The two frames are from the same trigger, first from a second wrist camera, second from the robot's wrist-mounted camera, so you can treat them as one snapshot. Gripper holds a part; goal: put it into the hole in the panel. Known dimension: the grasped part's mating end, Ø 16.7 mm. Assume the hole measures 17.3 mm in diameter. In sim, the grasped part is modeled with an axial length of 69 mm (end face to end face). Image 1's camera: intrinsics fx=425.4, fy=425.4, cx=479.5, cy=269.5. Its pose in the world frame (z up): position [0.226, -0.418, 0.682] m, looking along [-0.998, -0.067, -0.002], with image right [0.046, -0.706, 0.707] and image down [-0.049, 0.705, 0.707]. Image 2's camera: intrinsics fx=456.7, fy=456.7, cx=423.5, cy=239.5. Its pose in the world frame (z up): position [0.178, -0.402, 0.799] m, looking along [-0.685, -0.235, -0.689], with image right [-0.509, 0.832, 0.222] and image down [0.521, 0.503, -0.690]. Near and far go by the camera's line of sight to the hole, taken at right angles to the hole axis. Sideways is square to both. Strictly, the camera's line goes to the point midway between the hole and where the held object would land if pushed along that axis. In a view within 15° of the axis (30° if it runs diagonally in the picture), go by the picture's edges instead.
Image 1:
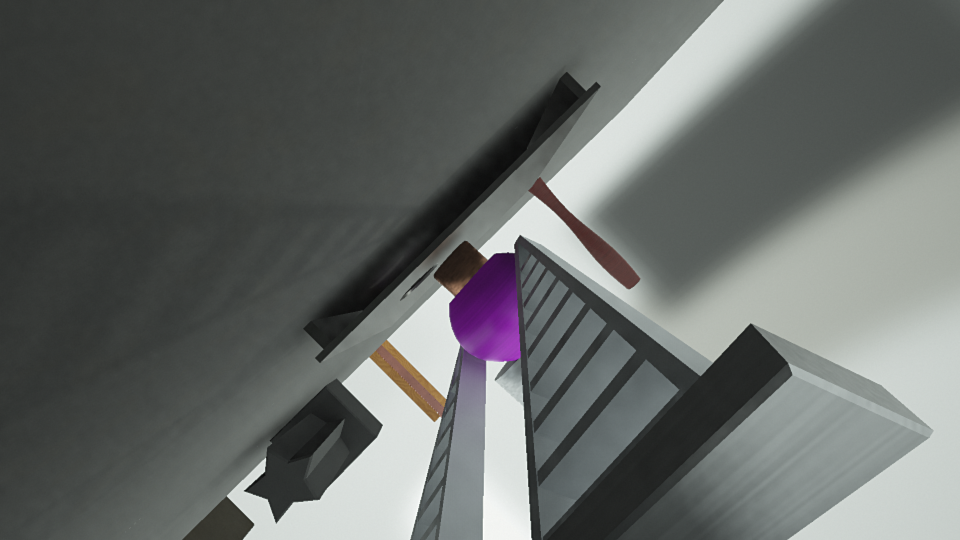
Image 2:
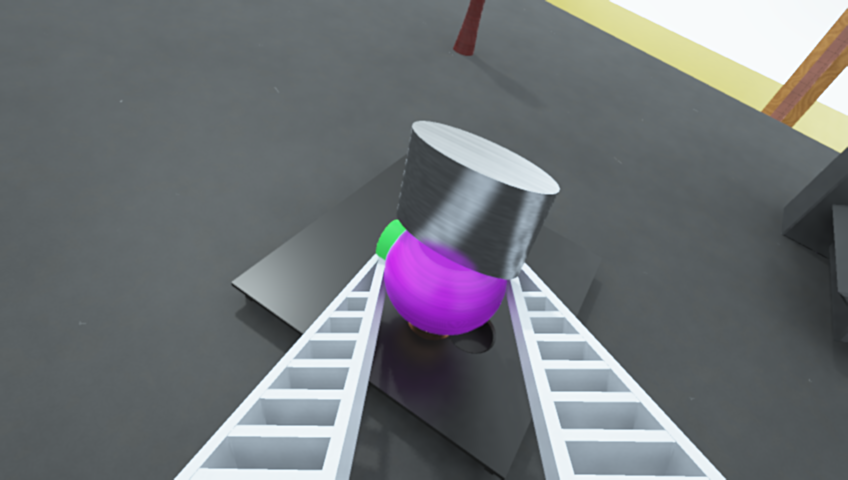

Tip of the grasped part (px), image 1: (449, 258)
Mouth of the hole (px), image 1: (419, 281)
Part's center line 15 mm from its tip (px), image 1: (482, 288)
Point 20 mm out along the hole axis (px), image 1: (459, 321)
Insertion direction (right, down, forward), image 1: [-0.71, -0.71, 0.00]
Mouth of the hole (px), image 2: (470, 330)
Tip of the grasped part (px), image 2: (430, 320)
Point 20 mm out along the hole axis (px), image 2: (488, 296)
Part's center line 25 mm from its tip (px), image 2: (445, 273)
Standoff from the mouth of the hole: 2.0 mm
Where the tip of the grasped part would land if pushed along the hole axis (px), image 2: (429, 324)
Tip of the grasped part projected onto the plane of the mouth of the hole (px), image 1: (444, 253)

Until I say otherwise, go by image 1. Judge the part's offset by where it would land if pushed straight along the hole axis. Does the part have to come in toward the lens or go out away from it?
out

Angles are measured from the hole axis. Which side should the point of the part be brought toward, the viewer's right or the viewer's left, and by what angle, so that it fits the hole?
The viewer's right, 3°
